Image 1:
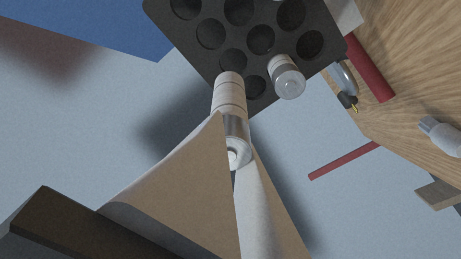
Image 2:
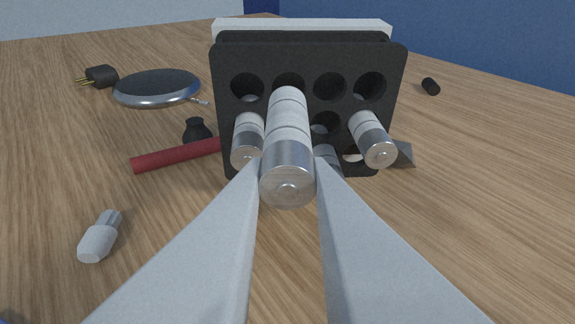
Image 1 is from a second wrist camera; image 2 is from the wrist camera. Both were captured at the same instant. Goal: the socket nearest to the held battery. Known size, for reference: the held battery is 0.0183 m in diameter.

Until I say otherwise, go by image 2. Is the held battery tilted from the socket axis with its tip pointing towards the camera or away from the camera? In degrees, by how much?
away, 2 deg
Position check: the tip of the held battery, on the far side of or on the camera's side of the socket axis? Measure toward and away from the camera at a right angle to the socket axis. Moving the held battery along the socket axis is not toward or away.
camera's side
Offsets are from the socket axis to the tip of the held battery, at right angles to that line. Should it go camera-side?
No.
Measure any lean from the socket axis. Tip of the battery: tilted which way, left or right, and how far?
4° to the right
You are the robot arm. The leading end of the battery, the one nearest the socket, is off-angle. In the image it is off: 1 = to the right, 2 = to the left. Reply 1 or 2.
1
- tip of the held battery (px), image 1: (229, 85)
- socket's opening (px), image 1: (233, 62)
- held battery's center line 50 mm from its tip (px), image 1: (228, 132)
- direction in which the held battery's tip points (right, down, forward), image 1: [0.00, -0.57, 0.82]
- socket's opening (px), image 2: (288, 89)
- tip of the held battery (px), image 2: (287, 103)
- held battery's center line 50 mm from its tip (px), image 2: (287, 162)
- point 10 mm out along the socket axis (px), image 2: (290, 96)
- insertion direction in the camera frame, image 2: [-0.07, -0.59, 0.81]
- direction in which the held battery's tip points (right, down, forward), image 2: [0.00, -0.57, 0.82]
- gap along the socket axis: 30.4 mm
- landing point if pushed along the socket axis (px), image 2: (283, 81)
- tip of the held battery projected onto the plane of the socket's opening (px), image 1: (230, 70)
